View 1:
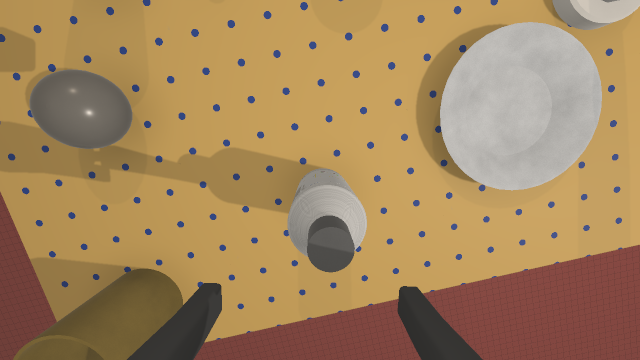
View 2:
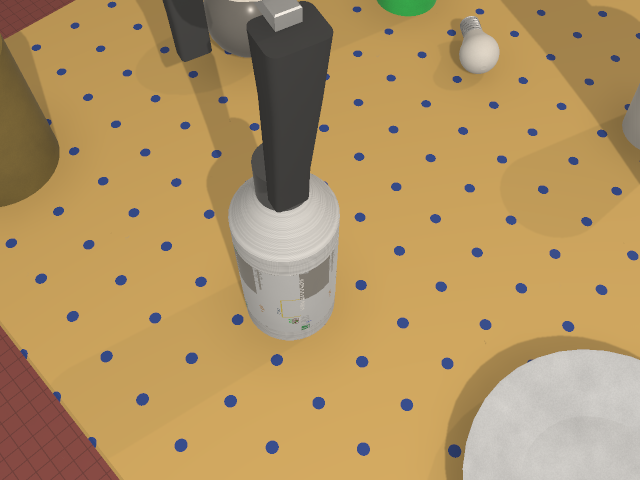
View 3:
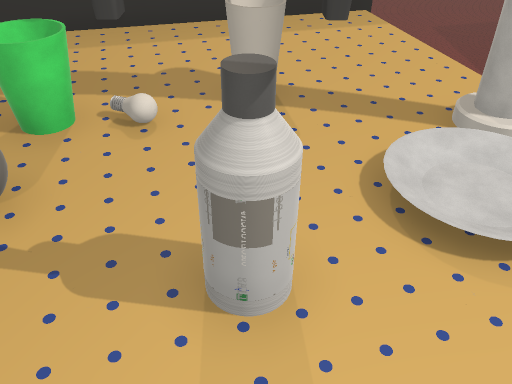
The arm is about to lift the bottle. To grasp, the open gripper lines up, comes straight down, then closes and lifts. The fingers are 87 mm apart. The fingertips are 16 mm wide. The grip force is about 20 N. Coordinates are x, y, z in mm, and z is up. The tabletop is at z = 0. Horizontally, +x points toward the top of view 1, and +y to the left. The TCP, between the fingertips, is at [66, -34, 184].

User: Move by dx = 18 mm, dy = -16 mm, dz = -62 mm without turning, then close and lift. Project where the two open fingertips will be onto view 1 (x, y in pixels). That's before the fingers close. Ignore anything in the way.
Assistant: [272, 222] and [394, 224]

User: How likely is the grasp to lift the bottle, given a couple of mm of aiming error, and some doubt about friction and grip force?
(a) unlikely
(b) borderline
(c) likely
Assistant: c

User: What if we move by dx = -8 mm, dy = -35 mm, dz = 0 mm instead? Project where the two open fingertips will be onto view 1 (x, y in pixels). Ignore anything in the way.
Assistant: [294, 312] and [467, 314]

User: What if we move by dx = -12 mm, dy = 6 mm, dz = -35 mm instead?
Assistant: [231, 282] and [370, 284]

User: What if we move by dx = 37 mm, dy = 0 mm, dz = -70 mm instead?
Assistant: [252, 193] and [371, 196]

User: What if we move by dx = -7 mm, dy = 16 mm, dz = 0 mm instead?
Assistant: [189, 311] and [365, 313]

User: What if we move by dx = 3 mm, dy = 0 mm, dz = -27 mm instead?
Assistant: [237, 265] and [384, 268]

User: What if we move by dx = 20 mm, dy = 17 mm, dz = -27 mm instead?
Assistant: [206, 238] and [357, 241]

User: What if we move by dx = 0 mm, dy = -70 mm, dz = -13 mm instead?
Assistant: [359, 282] and [516, 284]

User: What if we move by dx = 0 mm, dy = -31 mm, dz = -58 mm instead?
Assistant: [294, 248] and [416, 251]
